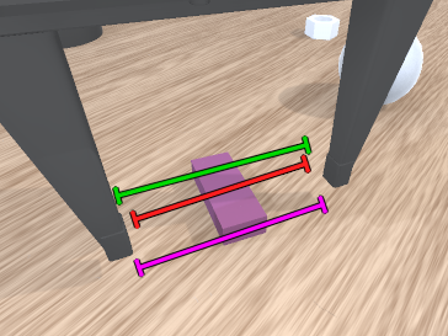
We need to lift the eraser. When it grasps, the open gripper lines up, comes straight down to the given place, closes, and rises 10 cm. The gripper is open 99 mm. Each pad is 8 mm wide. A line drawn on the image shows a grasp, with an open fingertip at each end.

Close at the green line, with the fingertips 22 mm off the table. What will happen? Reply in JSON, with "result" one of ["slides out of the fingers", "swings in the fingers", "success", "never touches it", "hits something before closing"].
{"result": "never touches it"}
